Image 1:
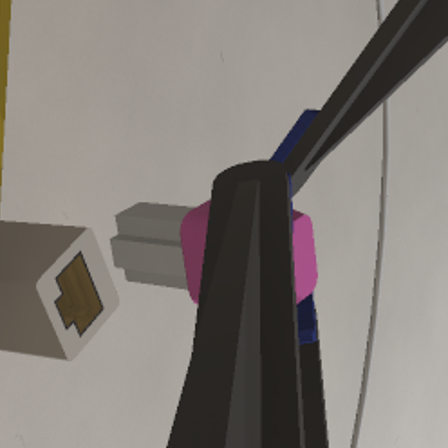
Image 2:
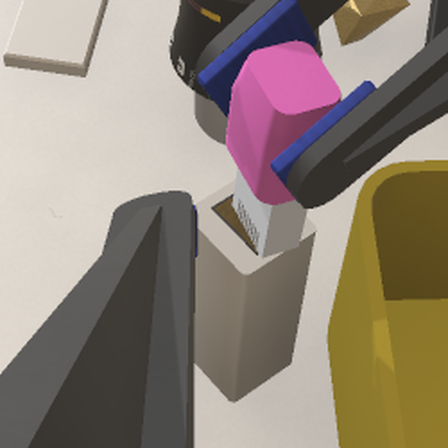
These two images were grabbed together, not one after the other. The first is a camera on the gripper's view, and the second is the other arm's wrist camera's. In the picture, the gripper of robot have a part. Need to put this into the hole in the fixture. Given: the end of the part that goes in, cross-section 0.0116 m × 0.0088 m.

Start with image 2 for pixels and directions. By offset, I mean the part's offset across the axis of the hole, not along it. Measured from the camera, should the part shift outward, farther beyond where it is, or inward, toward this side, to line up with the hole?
Outward
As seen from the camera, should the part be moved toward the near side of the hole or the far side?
far
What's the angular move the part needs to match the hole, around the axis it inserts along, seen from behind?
15 degrees counterclockwise
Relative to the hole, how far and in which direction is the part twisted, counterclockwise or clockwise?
It's twisted 15° clockwise.
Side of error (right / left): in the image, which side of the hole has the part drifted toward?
Right
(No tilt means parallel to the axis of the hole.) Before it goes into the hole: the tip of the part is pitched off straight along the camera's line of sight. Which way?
Toward the lens
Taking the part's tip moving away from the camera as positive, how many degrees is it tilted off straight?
-2°
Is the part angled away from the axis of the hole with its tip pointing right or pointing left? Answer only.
Left
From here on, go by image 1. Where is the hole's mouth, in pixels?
(80, 294)
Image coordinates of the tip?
(131, 241)
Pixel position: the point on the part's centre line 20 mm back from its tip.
(231, 253)
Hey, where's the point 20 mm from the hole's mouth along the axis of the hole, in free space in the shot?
(177, 305)
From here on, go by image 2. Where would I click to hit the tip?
(264, 226)
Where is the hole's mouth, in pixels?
(250, 220)
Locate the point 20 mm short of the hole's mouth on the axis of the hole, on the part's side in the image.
(258, 142)
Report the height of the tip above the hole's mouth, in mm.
11.0 mm
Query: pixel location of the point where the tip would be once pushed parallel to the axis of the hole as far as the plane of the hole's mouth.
(260, 266)
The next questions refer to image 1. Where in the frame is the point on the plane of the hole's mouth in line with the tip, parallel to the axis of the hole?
(79, 236)
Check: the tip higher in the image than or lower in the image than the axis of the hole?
Higher
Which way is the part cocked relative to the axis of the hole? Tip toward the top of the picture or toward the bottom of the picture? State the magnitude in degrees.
Up, 2°
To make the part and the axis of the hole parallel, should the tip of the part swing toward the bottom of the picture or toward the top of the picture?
Down
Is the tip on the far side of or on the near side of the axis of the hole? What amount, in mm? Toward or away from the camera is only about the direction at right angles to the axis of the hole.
Near side, 1.8 mm
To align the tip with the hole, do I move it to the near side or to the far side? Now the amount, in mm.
Far side, 1.8 mm
